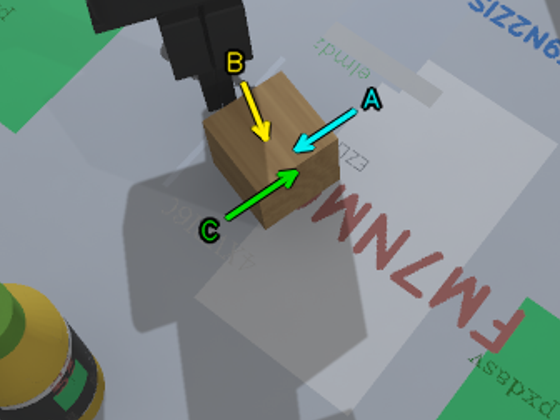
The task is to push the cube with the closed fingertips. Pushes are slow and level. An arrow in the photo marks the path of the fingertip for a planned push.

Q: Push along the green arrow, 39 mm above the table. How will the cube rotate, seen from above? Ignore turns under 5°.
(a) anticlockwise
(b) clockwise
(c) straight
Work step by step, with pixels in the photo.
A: The push goes from (227, 217) to (294, 172).
In the photo, it goes mostly right.
The center of mass is at (273, 151). Projected to the push's height, it's at (270, 135).
The push's line passes below the center of mass.
Pushing right, below the center of mass, turns it counterclockwise.
Answer: a
